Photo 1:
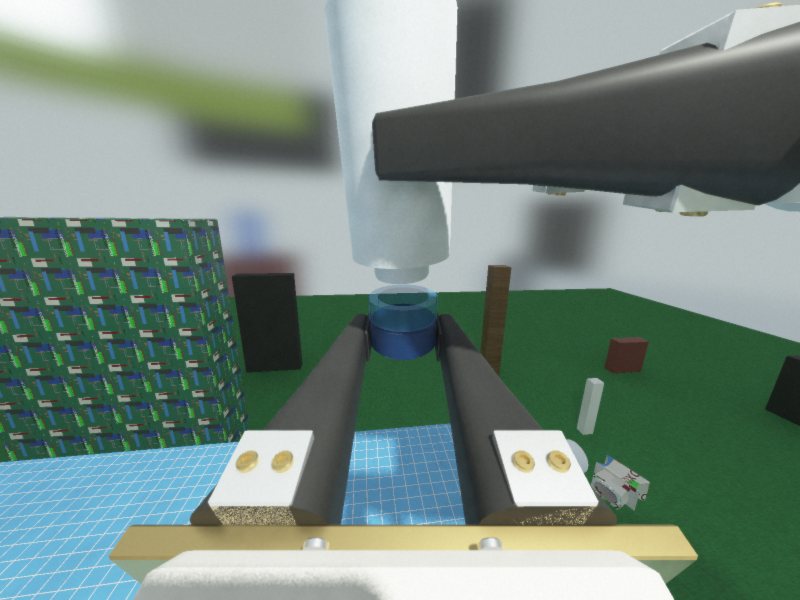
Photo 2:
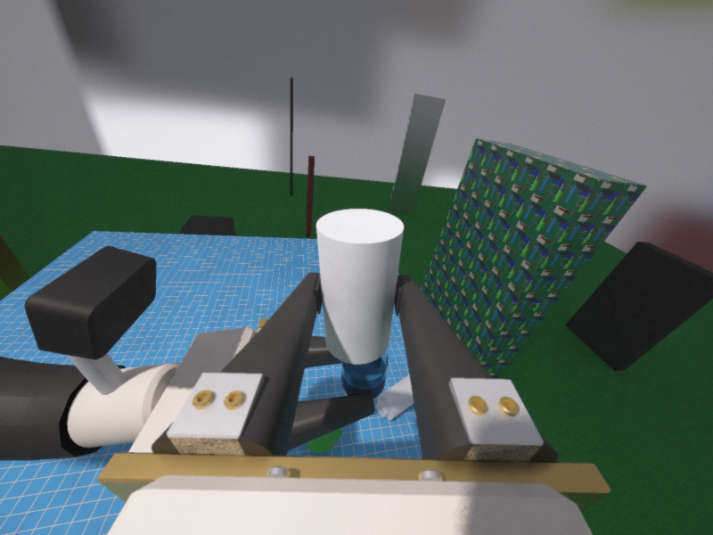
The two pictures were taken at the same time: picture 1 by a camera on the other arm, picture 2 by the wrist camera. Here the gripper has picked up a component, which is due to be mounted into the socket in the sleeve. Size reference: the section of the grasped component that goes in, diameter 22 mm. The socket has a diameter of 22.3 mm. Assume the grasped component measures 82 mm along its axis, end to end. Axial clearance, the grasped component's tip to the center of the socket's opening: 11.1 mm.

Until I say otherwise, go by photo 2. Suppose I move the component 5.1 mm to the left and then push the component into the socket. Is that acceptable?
Not yet. That move goes the wrong way. Tilt the component's rear end 2° toward the viewer, pivoting on its leading end. Shift the component 5.1 mm to the right. Then guide it straight in.
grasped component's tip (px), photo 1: (401, 275)
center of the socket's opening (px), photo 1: (403, 295)
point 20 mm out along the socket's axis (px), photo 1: (403, 251)
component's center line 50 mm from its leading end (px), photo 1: (396, 136)
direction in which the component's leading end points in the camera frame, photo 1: [0.04, 0.92, 0.39]
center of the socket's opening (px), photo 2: (364, 358)
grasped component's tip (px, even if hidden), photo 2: (357, 346)
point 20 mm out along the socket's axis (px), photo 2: (366, 337)
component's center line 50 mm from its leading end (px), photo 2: (358, 281)
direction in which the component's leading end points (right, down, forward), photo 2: [-0.02, 0.85, 0.53]
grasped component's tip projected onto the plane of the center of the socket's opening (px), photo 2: (356, 358)
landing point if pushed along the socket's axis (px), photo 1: (402, 300)
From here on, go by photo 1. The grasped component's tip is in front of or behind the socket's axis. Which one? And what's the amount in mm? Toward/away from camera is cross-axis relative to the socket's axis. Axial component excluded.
in front, 5.1 mm
